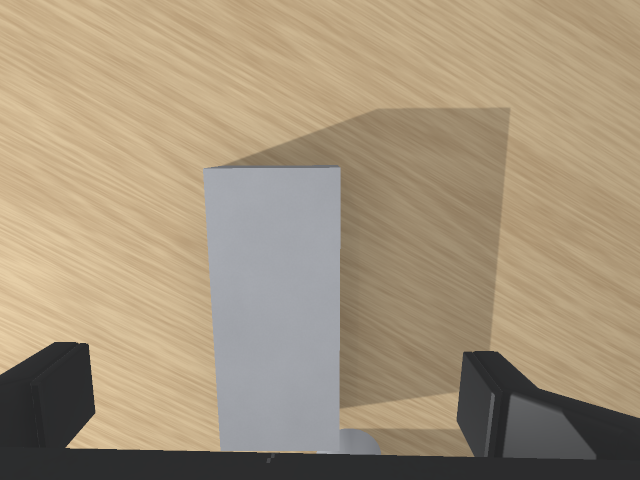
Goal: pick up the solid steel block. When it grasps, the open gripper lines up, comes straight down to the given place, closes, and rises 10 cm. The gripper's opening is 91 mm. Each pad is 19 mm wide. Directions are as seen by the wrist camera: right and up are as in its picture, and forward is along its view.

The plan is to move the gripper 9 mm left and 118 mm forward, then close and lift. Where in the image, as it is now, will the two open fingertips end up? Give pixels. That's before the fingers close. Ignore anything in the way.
[196, 304] and [367, 307]

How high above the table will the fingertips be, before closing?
16 mm

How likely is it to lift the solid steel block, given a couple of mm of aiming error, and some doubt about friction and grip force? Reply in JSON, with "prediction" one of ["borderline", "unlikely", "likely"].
{"prediction": "borderline"}

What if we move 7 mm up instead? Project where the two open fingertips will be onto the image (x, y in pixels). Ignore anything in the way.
[93, 351] and [459, 359]
